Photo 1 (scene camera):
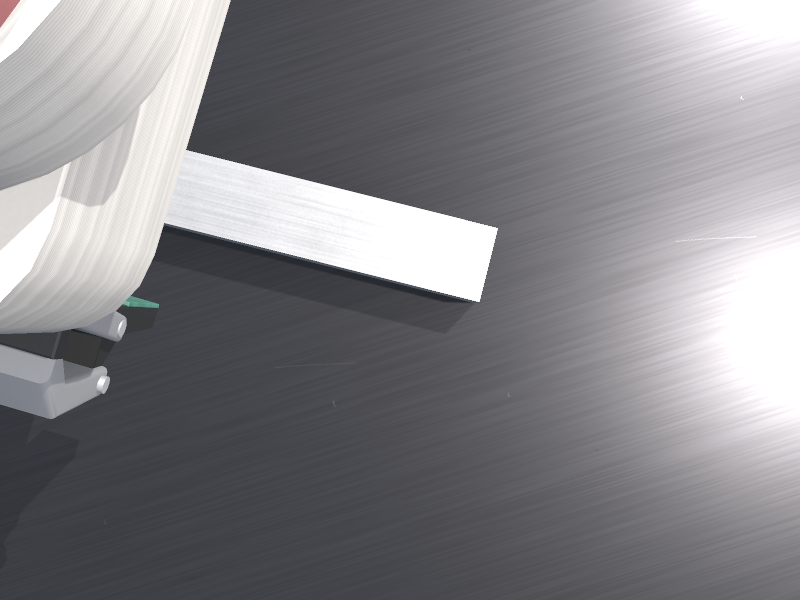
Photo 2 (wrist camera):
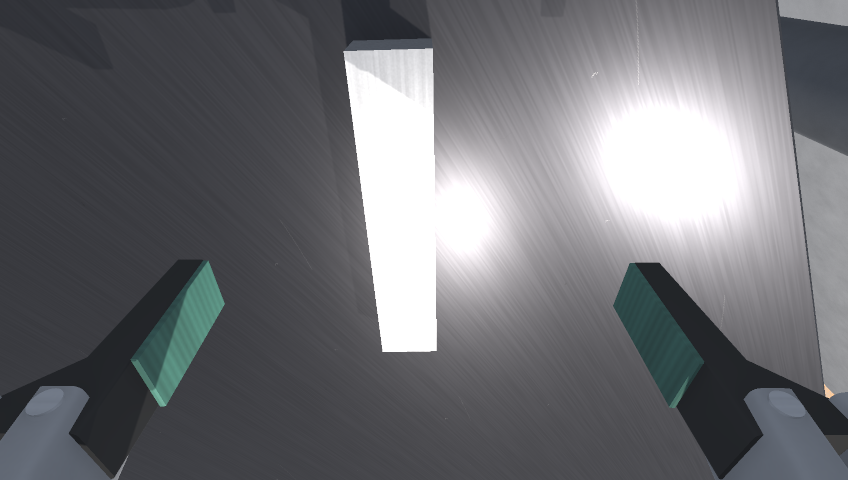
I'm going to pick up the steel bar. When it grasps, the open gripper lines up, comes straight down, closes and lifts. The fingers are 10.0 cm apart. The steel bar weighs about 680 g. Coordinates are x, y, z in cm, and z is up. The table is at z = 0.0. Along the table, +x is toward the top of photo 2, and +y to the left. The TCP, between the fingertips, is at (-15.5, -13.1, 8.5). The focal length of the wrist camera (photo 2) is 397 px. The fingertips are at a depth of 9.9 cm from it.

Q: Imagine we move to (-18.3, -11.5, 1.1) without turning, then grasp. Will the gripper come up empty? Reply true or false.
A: false

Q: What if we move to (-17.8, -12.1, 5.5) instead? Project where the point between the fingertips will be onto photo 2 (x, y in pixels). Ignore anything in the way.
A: (390, 277)

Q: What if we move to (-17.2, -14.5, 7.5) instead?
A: (468, 305)

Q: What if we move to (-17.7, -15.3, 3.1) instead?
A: (476, 235)

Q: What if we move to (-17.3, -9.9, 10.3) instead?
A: (287, 390)
